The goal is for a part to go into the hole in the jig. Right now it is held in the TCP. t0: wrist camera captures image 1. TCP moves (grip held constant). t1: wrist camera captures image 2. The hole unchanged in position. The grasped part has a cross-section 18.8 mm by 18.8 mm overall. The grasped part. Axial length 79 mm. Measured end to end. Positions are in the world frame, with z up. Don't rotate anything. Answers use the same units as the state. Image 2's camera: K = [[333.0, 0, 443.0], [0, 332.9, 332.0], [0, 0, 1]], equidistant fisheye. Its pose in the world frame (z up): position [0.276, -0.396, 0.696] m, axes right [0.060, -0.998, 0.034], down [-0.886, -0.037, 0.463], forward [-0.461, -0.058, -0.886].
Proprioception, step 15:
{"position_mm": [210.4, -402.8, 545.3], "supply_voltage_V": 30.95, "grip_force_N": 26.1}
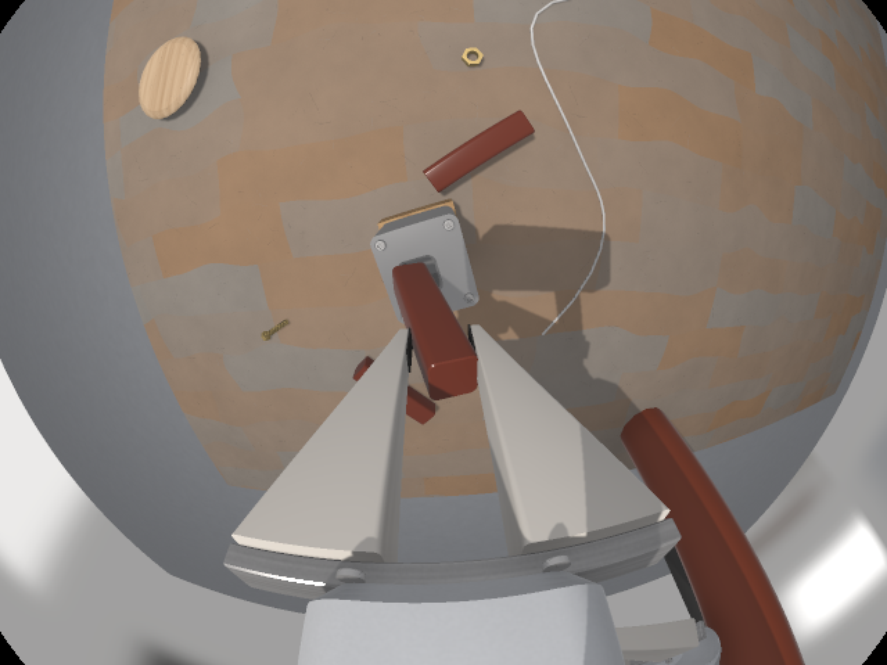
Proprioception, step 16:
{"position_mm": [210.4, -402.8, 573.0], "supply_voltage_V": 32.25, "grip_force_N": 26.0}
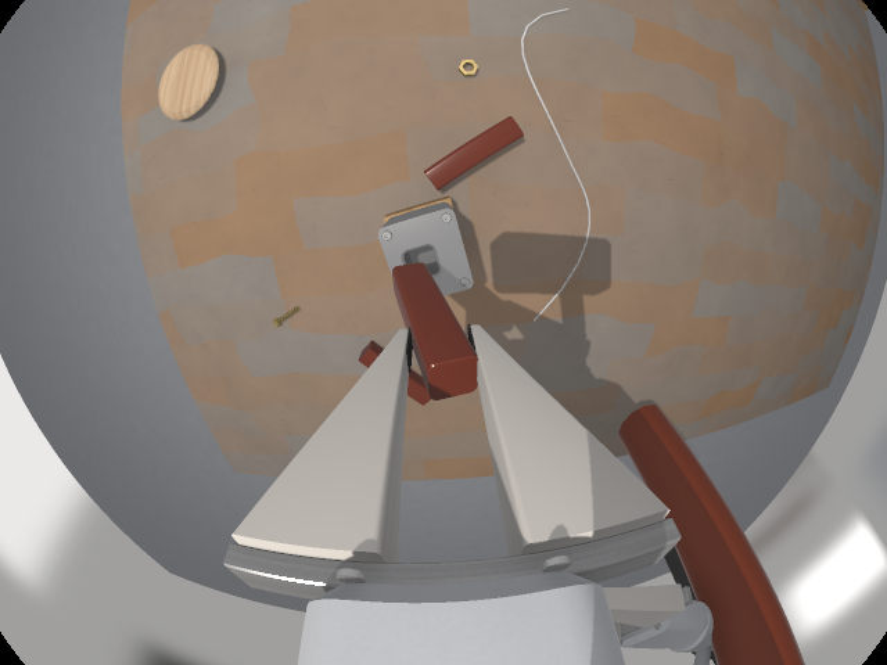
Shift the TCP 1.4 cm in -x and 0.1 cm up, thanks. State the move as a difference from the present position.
[-14.0, 0.0, 1.0]
